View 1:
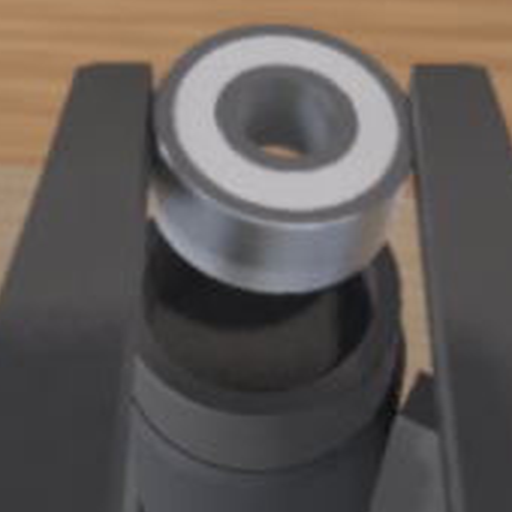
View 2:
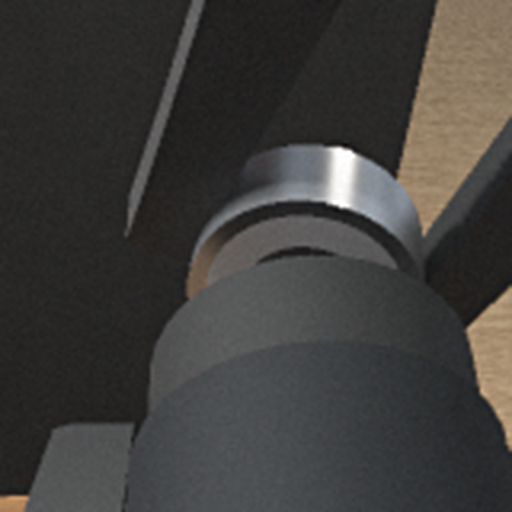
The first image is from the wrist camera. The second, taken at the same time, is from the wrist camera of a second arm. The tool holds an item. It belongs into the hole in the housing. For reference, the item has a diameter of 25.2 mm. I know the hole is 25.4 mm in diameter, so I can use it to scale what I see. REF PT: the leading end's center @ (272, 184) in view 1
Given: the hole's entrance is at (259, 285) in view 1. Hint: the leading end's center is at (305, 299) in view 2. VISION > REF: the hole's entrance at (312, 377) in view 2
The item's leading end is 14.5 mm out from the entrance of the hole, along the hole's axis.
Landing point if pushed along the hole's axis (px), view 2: (312, 398)
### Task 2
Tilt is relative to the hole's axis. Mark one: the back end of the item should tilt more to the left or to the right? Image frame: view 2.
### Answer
left
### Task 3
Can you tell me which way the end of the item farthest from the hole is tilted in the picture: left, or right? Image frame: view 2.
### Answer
Right
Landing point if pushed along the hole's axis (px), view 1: (271, 264)
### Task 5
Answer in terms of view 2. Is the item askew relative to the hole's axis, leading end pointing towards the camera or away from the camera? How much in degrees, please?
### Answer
4° towards
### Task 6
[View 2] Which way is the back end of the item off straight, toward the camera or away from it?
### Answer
Away from the camera, by 4°.
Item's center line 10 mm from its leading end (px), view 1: (285, 121)
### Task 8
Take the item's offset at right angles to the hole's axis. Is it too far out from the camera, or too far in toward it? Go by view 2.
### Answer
Too far out from the camera, 3 mm.
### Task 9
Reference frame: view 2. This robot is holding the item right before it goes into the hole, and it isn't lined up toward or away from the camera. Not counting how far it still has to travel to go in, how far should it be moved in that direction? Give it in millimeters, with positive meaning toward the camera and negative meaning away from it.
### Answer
+3 mm
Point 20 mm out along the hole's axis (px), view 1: (258, 172)
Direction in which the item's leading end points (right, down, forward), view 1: [-0.13, 0.68, 0.72]
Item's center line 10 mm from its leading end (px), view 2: (310, 244)
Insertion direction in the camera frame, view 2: [0.06, 0.72, -0.69]
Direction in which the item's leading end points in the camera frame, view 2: [-0.05, 0.67, -0.74]
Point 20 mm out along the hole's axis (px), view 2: (302, 245)
